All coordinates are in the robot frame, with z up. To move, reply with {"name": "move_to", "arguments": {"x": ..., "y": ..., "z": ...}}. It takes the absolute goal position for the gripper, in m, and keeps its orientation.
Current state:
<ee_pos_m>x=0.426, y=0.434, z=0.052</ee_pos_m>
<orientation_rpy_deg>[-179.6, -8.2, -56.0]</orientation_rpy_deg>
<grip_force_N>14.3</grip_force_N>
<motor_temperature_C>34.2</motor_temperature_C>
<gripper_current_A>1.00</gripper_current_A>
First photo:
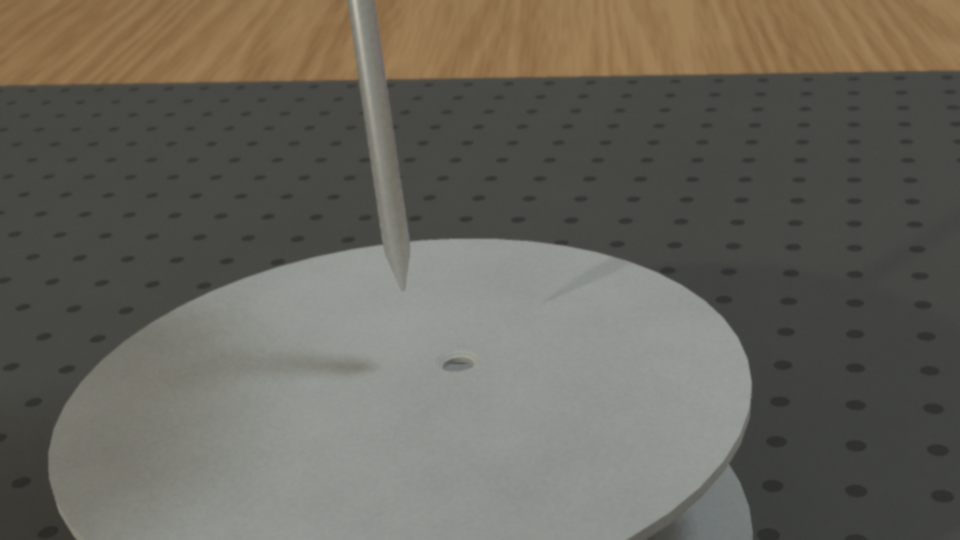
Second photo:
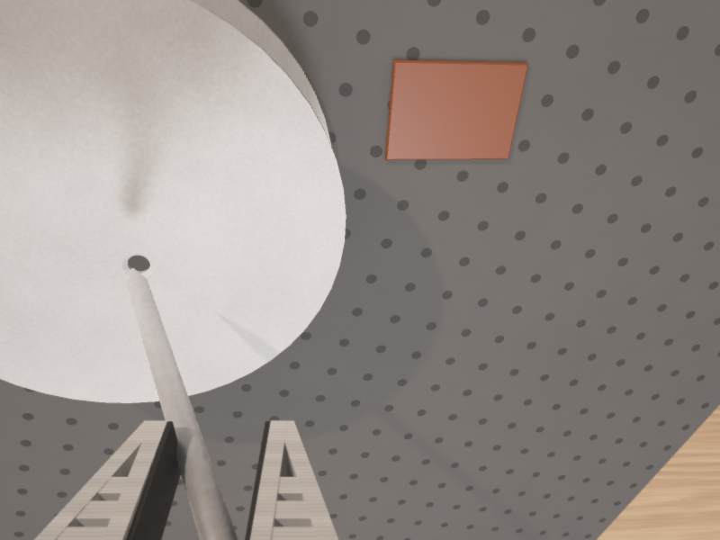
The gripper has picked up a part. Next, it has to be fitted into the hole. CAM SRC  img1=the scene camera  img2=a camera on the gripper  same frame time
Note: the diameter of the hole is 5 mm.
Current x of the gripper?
0.426 m
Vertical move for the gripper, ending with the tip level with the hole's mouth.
{"name": "move_to", "arguments": {"x": 0.426, "y": 0.434, "z": 0.040}}
